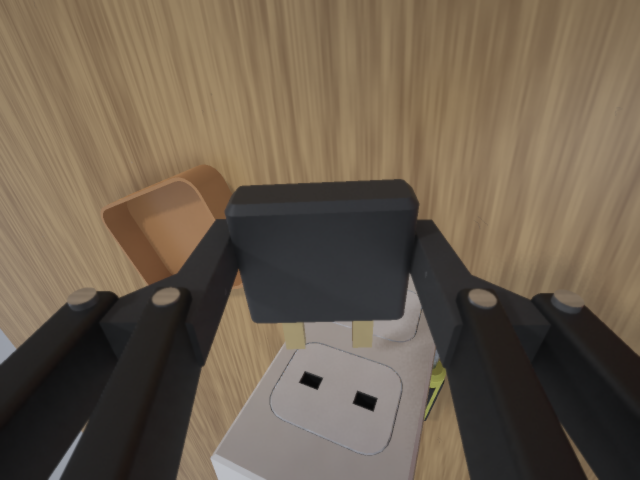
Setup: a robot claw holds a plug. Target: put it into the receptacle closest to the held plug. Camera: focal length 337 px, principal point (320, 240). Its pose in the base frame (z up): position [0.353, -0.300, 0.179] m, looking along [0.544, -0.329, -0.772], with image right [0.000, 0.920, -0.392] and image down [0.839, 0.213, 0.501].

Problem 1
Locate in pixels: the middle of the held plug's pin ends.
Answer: (329, 344)
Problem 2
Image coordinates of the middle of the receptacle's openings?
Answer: (337, 390)
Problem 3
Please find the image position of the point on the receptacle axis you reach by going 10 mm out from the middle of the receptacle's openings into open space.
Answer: (338, 373)
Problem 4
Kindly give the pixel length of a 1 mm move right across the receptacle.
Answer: 2.6
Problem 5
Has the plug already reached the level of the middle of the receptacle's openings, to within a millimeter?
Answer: no
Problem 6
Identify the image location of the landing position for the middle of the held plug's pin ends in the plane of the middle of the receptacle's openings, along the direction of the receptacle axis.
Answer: (328, 391)
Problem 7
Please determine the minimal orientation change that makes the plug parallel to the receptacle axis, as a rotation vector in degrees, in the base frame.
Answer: [0, -4, -1]
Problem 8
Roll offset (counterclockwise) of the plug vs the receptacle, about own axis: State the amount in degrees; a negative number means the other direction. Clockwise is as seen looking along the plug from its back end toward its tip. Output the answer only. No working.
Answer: 22
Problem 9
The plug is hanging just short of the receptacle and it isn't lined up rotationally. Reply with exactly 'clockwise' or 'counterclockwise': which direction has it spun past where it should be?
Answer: counterclockwise
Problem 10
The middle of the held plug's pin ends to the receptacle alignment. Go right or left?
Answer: right
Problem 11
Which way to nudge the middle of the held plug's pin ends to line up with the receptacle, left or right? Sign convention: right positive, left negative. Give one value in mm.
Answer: 3.5
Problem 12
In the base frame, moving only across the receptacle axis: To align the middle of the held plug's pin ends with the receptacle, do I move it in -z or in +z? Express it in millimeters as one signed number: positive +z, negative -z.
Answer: -1.9
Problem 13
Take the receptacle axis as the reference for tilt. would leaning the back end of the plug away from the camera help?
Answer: yes
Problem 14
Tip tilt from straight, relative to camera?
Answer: 3° away from the camera.
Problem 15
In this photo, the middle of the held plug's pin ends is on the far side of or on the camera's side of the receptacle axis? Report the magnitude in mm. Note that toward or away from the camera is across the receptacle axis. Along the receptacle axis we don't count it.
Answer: camera's side, 0.7 mm
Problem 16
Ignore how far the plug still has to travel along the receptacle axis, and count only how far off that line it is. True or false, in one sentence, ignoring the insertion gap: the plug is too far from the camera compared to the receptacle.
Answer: False, it is not too far from the camera.
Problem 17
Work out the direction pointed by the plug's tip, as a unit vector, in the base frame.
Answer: [1.00, 0.03, -0.07]
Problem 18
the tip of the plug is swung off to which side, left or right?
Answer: right
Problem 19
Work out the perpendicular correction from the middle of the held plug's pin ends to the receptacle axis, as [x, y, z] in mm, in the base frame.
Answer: [0.0, 3.0, -1.9]
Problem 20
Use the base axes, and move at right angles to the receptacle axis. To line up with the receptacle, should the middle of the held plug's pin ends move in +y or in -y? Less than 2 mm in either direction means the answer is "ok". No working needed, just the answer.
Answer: +y
